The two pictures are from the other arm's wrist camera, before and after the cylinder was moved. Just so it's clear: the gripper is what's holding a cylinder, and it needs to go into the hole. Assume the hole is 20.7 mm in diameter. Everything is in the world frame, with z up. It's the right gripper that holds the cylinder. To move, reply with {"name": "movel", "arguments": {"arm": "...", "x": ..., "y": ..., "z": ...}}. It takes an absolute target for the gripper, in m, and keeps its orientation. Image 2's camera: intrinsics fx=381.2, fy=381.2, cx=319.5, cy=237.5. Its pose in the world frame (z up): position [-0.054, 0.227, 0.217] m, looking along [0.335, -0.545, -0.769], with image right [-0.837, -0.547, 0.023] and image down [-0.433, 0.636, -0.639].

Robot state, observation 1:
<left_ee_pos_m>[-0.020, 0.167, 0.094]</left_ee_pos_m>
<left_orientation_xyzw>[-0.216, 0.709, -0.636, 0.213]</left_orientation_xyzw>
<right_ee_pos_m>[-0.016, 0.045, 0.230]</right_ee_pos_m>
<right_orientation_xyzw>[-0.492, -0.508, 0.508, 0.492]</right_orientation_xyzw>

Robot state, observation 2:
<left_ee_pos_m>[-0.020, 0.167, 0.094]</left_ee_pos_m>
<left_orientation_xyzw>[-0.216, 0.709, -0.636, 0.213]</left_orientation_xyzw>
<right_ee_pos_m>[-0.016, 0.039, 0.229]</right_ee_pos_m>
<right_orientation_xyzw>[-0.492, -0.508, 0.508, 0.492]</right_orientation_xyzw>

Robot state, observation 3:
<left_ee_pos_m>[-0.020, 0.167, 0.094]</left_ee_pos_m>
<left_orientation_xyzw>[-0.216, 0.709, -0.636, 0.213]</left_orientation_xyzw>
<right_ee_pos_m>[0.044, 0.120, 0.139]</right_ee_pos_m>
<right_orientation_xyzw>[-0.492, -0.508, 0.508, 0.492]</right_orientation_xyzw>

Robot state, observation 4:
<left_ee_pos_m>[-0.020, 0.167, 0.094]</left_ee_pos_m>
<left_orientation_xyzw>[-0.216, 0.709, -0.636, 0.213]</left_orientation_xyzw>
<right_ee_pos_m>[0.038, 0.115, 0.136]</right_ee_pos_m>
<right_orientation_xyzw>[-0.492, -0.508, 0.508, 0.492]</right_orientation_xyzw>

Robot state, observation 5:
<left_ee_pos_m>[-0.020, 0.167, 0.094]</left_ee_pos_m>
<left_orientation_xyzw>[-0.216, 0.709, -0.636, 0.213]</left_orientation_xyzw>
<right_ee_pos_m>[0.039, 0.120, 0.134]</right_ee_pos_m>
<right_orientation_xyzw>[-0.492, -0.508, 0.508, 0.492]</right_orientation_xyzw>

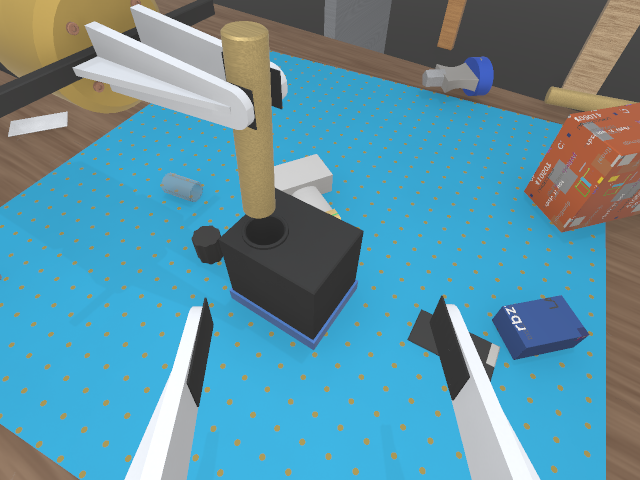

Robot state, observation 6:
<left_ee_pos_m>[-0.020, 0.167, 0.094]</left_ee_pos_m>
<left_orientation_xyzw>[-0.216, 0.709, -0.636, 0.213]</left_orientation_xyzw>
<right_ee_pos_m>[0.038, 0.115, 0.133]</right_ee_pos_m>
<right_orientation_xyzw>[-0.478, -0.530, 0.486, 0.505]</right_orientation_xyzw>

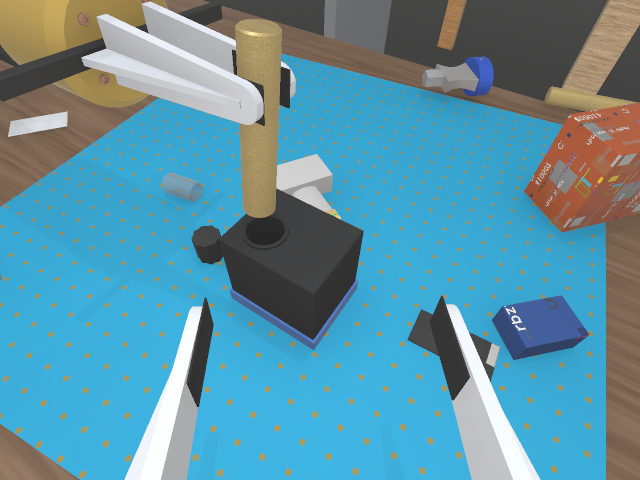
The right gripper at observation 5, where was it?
[0.039, 0.120, 0.134]
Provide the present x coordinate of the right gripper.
0.038
